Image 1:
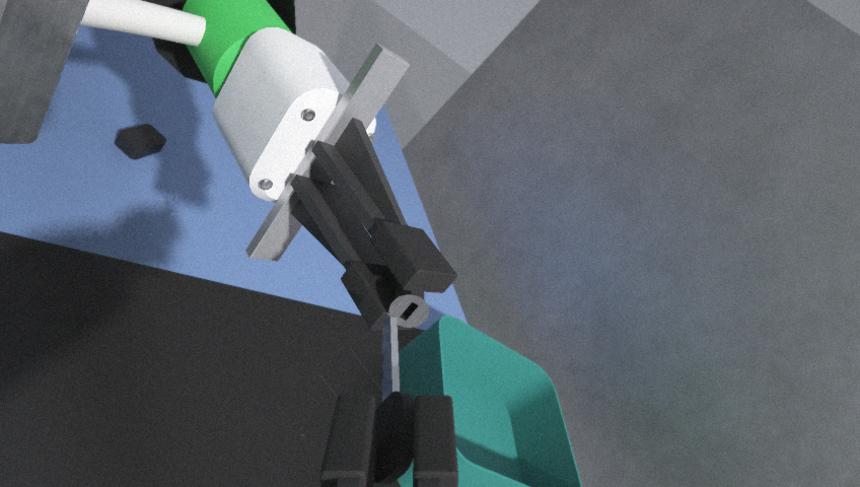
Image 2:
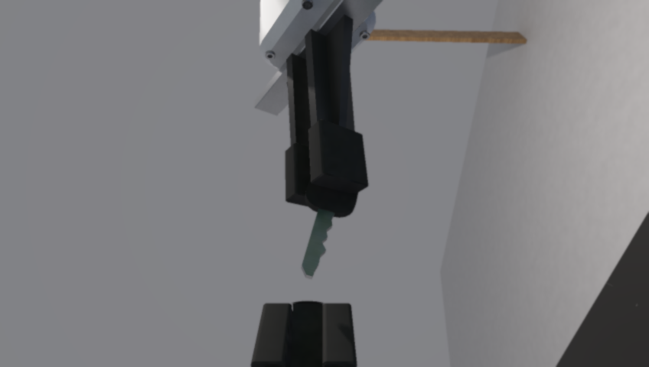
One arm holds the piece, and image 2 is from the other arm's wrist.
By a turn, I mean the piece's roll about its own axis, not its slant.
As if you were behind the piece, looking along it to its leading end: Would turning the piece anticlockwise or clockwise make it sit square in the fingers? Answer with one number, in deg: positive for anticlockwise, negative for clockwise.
28
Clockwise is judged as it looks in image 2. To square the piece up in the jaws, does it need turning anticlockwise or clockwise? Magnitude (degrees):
28° clockwise
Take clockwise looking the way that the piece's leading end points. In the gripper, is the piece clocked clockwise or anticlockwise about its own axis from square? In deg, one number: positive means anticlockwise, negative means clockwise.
-28
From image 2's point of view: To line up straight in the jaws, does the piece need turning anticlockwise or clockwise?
Clockwise
